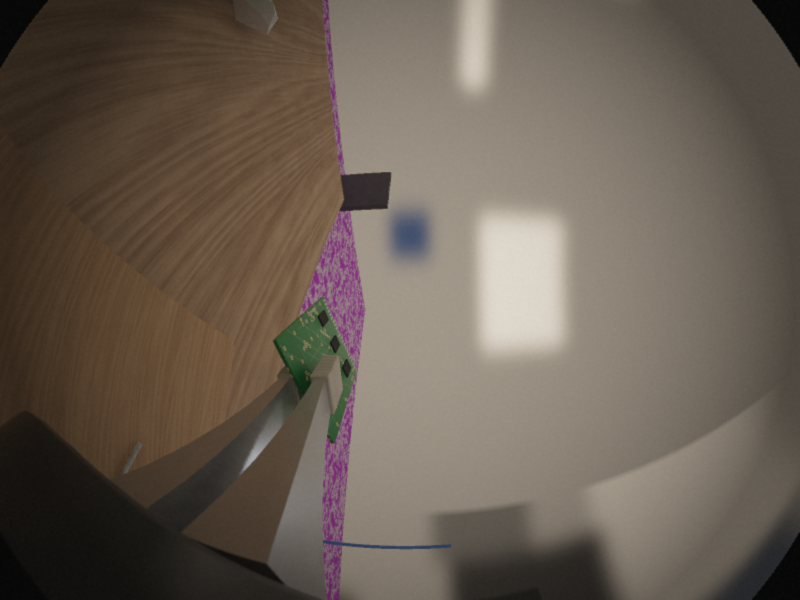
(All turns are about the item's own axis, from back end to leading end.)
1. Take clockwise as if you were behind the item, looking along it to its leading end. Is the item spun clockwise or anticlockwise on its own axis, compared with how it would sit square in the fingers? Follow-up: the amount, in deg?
Anticlockwise, 19 deg
